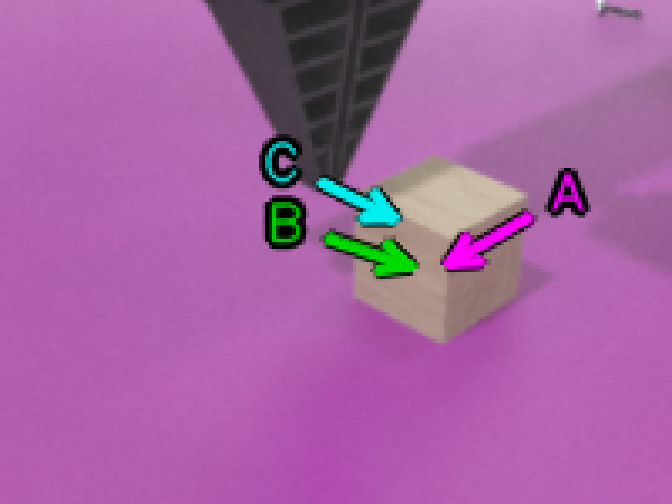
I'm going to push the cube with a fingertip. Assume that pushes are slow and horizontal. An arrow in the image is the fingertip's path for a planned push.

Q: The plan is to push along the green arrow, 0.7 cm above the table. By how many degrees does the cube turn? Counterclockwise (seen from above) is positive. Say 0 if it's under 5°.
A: 0
